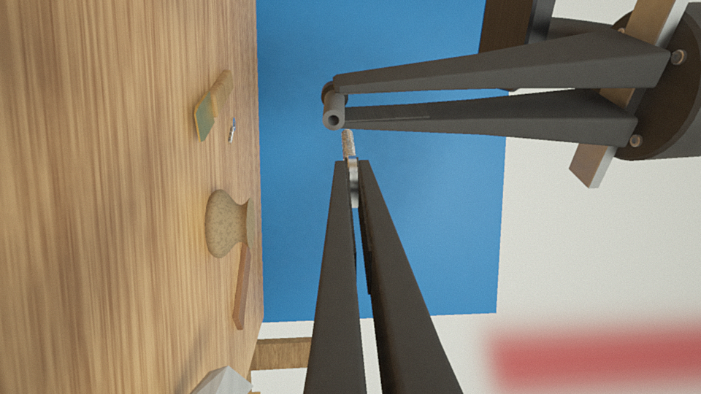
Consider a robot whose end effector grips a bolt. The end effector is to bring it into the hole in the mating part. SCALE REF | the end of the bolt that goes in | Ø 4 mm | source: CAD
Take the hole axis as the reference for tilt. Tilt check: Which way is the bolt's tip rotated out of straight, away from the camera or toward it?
The tip is rotated 2° away from the camera.
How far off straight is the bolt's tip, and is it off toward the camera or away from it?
2°, away from the camera
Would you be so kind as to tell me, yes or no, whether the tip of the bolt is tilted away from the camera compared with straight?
Yes
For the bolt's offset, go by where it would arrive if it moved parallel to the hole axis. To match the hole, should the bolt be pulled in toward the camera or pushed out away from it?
Pulled in
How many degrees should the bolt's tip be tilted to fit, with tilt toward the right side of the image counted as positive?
2°
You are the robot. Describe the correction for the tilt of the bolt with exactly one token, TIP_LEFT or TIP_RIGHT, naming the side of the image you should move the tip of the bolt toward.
TIP_RIGHT
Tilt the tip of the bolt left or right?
Right
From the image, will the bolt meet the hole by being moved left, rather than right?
Yes
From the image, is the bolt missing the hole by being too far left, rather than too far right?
No
